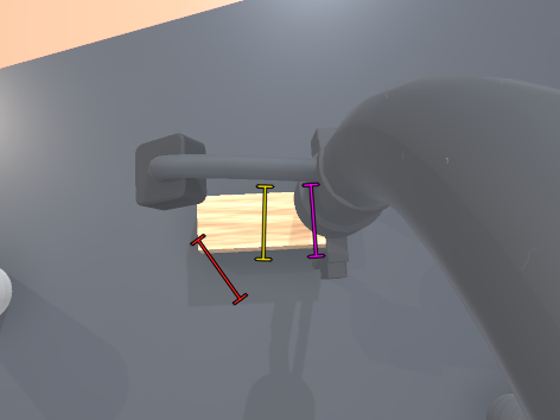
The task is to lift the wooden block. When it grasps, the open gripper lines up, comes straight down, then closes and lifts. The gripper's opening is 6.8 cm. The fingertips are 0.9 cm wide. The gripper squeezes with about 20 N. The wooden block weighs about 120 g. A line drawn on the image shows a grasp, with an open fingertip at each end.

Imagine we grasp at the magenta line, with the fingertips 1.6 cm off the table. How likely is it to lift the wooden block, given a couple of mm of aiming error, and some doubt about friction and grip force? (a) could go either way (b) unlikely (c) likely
c
